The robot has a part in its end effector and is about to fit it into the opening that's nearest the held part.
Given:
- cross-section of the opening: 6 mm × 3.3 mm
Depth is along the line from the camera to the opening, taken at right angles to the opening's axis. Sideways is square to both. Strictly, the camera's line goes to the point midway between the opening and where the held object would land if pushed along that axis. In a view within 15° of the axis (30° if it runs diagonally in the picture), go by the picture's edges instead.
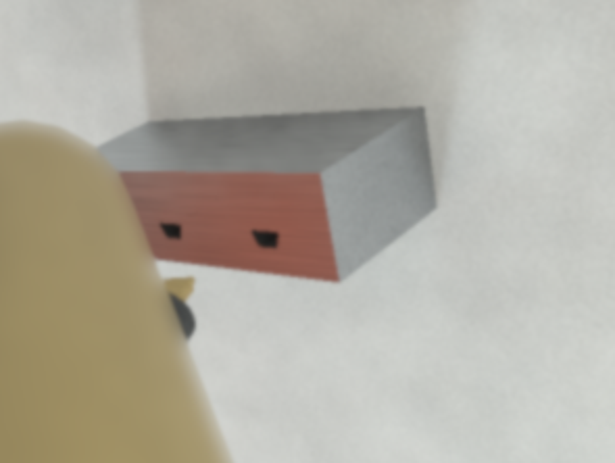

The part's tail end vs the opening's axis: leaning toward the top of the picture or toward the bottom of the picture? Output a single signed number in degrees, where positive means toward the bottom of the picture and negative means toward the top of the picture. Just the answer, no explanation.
+11

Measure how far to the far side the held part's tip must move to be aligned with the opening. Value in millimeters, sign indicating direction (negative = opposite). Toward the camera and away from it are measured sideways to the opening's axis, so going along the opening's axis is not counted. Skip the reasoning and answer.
+6.6

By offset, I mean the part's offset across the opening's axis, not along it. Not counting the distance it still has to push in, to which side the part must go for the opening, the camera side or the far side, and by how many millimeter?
To the far side, 6.6 mm.

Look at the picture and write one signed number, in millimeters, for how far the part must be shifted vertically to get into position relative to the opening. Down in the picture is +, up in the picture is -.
+1.5 mm

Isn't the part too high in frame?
Yes

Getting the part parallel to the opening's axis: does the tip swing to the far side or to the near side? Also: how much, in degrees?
17° to the near side

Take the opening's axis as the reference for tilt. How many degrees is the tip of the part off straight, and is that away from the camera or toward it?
17°, away from the camera

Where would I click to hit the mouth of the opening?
(266,239)

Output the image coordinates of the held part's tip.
(181,284)

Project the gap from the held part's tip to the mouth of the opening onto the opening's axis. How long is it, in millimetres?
26.2 mm

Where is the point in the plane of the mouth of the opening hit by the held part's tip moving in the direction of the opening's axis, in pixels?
(284,216)

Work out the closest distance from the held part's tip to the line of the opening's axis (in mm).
6.8
